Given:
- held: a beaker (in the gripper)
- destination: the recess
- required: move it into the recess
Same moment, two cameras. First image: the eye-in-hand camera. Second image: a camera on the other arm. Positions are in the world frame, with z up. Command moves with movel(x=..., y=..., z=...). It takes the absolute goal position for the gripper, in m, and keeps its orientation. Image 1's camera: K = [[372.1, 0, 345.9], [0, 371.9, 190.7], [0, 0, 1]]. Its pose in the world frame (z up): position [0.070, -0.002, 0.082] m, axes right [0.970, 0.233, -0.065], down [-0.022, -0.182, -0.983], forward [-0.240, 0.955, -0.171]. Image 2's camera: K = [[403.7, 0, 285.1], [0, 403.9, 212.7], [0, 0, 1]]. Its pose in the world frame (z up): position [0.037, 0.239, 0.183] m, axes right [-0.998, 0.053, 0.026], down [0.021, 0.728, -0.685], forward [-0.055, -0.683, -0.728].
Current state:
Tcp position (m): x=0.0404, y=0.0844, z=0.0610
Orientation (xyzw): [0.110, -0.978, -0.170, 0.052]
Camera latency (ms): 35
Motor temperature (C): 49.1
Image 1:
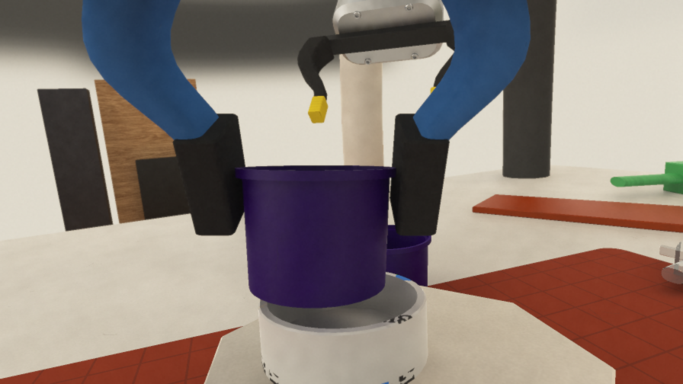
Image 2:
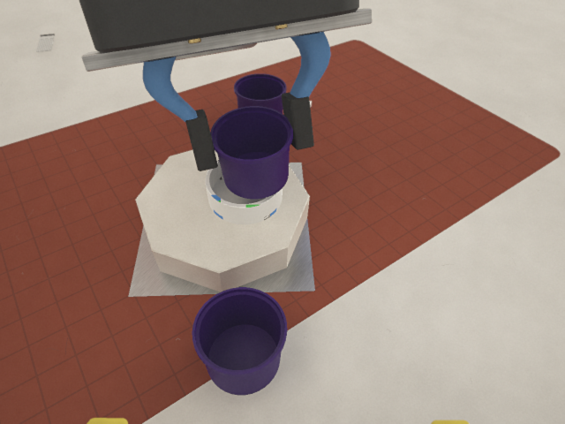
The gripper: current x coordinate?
0.0404 m
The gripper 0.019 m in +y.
movel(x=0.0404, y=0.1034, z=0.0610)
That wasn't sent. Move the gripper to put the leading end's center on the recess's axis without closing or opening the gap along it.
movel(x=0.0467, y=0.0838, z=0.0610)
